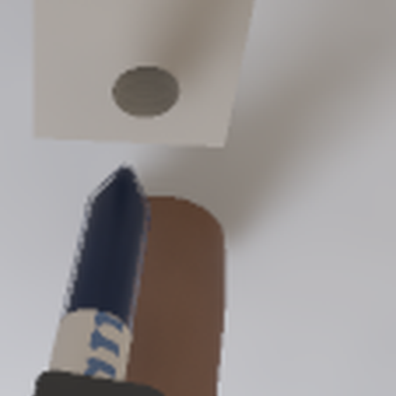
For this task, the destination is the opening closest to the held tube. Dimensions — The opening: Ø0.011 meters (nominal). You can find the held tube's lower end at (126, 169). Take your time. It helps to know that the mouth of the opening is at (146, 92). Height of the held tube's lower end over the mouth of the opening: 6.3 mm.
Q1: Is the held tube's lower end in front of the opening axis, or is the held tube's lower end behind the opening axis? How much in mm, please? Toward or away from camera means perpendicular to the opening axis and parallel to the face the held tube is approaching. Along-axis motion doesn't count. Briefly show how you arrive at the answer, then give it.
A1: Leading end at (126, 169), opening at (146, 92)
Gap along the axis ≈ 6.3 mm
Pushed straight in, it lands at (126, 143)
Its miss has a component of 50.3 px away from the viewer
Scale that way ≈ 4.46 px/mm
Offset = 50.3 / 4.46 = 11.3 mm
So: Behind, 11.3 mm

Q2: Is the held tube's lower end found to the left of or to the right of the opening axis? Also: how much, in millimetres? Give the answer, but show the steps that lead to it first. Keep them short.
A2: Leading end at (126, 169), opening at (146, 92)
Gap along the axis ≈ 6.3 mm
Pushed straight in, it lands at (126, 143)
Its miss has a component of 21.4 px to the left
Scale that way ≈ 5.97 px/mm
Offset = 21.4 / 5.97 = 3.6 mm
So: Left, 3.6 mm

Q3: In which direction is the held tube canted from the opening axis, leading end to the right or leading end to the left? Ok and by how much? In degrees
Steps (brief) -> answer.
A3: Leading end at (126, 169)
30 mm back along its center line: (99, 306)
If it were straight, that would be at (129, 314)
The difference has a component of 29.5 px to the left
At about 6.83 px/mm, that's 29.5 / 6.83 = 4.3 mm
Its tail end leans asin(4.3 / 30) = 8° that way, so its leading end points to the right
So: Right, 8°

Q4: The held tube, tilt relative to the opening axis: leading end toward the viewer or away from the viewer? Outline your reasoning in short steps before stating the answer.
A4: If it were straight, the held tube would be seen about 45° from end-on
It's seen about 43° from end-on
Its tail end leans 45 - 43 = 2° toward the viewer, so its leading end points away from the viewer
So: Away

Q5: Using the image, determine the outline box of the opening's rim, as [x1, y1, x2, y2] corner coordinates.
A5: [112, 66, 179, 117]

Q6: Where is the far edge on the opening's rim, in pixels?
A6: (146, 117)

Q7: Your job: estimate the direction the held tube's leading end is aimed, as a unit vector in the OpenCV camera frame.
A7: [0.15, -0.70, 0.70]
